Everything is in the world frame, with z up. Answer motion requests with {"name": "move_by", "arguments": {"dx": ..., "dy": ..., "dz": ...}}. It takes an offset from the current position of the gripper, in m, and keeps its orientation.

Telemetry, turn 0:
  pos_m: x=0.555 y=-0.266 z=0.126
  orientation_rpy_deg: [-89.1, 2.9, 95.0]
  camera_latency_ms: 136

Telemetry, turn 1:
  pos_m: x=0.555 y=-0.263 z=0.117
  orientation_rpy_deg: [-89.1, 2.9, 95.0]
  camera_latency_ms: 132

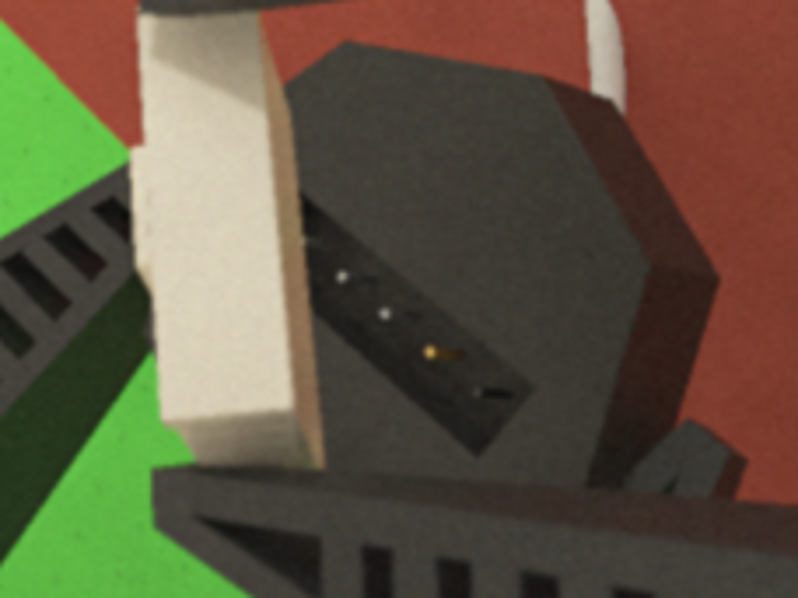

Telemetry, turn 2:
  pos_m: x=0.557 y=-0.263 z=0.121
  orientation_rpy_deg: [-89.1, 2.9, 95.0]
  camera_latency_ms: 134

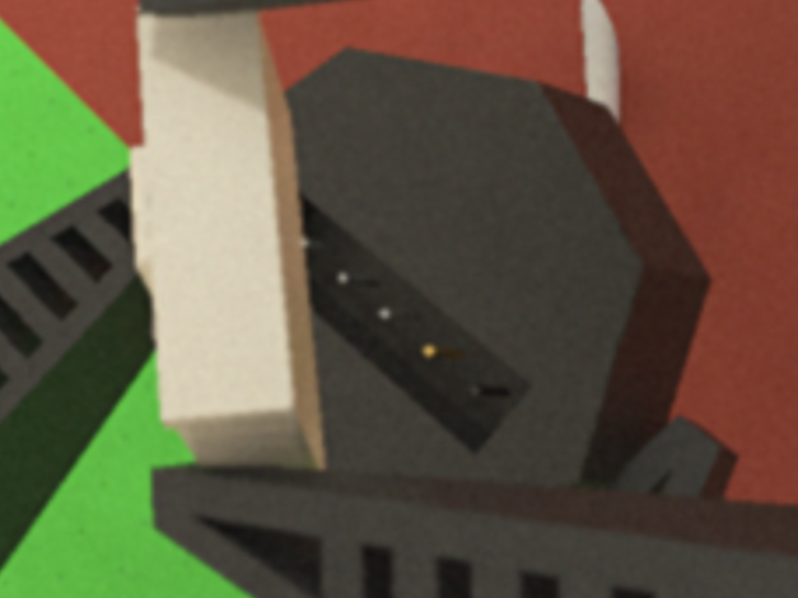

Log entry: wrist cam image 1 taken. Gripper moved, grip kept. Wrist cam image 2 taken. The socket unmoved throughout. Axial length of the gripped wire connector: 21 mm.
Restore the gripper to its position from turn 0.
{"name": "move_by", "arguments": {"dx": -0.002, "dy": -0.003, "dz": 0.005}}
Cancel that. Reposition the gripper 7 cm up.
{"name": "move_by", "arguments": {"dx": 0.000, "dy": 0.000, "dz": 0.070}}
